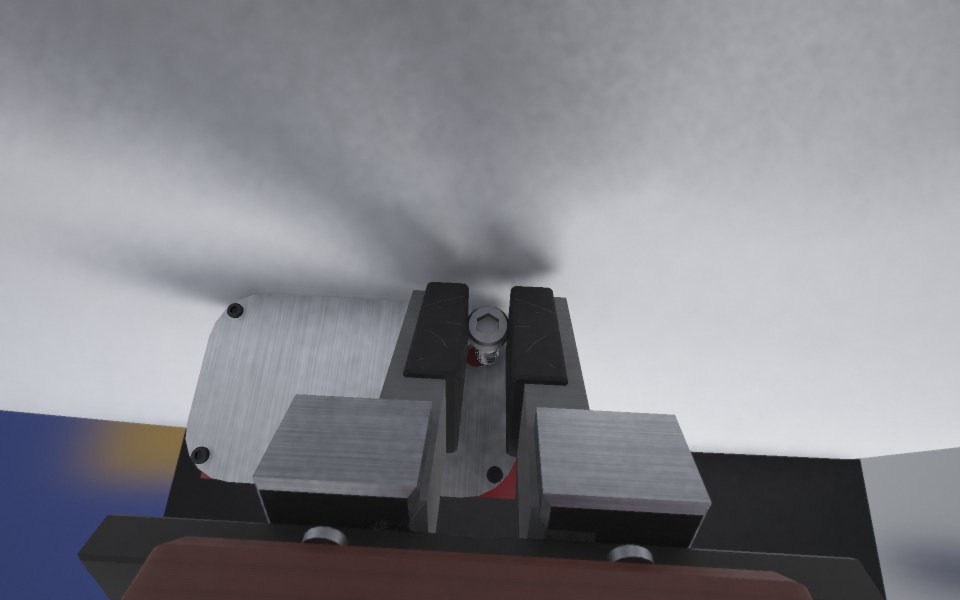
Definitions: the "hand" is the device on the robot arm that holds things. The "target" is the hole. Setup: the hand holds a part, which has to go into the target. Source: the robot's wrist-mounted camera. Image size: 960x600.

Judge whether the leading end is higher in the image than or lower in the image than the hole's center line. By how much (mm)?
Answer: Lower, 0.3 mm
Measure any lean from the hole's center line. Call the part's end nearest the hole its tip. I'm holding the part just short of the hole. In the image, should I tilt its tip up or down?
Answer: Up
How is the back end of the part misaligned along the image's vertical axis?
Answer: Tilted up
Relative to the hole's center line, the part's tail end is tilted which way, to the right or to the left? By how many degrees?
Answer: 0°
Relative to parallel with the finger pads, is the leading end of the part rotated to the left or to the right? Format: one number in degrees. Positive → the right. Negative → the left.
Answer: 0
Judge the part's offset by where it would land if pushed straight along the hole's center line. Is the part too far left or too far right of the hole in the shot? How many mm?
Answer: Right, 2.7 mm
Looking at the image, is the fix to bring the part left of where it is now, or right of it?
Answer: The fix is to bring it left.
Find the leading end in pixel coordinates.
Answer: (487, 354)
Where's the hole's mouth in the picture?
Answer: (476, 354)
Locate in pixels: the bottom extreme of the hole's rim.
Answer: (476, 366)
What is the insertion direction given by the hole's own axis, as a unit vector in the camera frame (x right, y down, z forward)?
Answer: [0.00, 0.32, 0.95]
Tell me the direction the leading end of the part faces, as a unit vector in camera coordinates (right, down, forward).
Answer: [0.01, 0.39, 0.92]
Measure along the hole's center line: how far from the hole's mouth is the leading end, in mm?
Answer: Unclear from nearly end-on: roughly 0 to 5 mm. A side view would settle it.
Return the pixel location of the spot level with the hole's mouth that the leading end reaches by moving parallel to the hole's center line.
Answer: (486, 355)
